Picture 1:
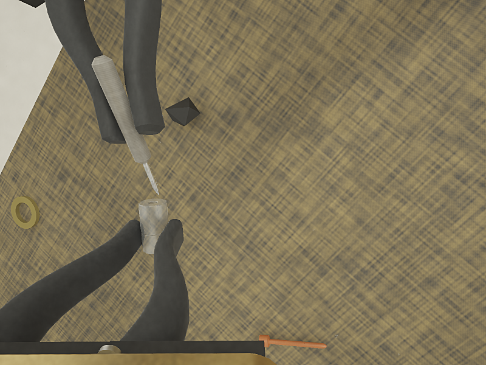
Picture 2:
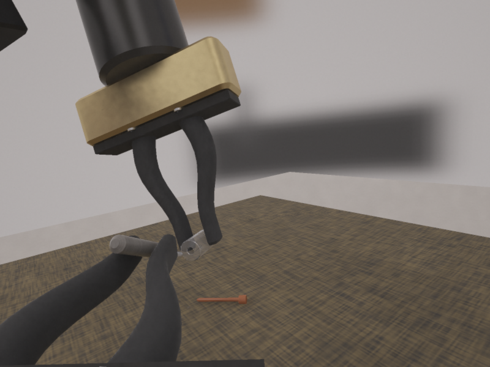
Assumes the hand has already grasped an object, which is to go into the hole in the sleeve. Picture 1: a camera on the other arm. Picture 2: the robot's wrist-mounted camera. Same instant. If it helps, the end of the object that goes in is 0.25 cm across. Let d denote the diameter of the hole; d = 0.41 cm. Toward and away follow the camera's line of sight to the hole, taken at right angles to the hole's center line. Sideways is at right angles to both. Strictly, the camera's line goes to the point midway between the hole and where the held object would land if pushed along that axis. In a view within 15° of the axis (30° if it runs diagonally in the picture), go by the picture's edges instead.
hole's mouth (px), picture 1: (152, 202)
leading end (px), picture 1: (158, 194)
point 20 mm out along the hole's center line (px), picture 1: (149, 160)
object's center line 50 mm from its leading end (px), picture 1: (114, 90)
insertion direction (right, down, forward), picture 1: [0.01, 0.97, 0.22]
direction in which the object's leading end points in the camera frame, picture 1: [0.17, 0.80, 0.57]
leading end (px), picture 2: (182, 254)
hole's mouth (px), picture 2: (190, 251)
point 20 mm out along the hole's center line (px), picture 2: (173, 264)
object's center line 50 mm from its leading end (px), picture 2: (132, 246)
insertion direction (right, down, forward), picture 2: [0.27, -0.12, 0.96]
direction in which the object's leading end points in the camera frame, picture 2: [0.23, 0.29, 0.93]
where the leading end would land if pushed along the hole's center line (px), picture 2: (185, 252)
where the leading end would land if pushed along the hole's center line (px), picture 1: (159, 201)

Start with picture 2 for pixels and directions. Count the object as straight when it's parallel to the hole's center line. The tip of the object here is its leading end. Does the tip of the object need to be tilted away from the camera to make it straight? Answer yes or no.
no

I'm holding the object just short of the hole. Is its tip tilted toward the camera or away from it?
Away from the camera.

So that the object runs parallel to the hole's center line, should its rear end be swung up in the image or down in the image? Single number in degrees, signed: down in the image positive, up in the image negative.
18

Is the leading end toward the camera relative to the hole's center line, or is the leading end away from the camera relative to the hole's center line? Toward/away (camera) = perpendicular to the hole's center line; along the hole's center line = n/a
away

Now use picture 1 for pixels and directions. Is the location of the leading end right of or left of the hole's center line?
right

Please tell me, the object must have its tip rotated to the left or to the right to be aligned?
To the left.

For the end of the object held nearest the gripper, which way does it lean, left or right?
left
